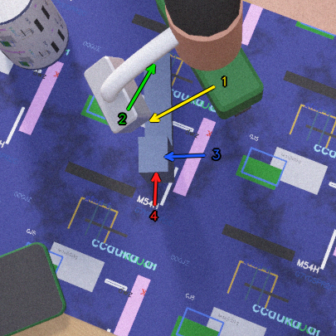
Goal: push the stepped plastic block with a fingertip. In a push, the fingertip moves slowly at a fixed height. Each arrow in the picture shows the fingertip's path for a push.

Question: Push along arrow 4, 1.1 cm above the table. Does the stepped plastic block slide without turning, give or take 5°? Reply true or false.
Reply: true

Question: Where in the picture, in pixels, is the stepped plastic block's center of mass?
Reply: (157, 133)

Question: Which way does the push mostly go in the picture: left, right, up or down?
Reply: up

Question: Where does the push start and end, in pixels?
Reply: From (154, 204) to (156, 174)
